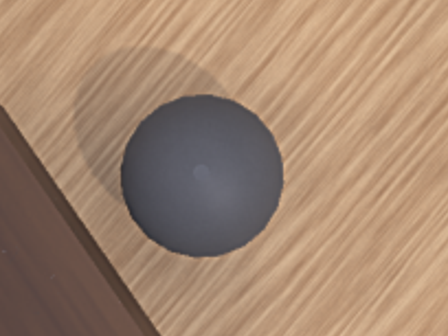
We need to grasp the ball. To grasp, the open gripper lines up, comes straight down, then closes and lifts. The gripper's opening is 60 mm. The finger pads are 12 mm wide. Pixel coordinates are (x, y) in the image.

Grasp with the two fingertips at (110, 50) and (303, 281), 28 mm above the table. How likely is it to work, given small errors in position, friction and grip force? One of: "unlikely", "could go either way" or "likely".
unlikely
